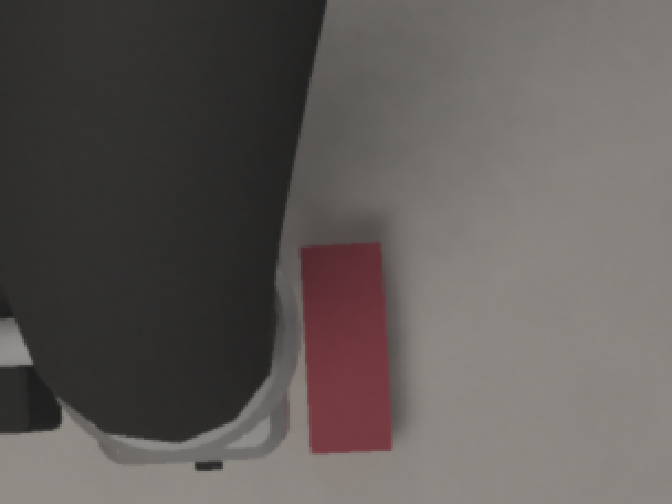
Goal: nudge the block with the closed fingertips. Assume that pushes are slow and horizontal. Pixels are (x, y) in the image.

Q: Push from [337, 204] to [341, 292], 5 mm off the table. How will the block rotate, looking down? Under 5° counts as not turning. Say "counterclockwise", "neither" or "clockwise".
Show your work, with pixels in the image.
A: In the image, it goes mostly down.
The center of mass is at [346, 348].
The push's line passes through the center of mass.
Pushing down, through the center of mass, slides it with almost no turn.
Answer: neither
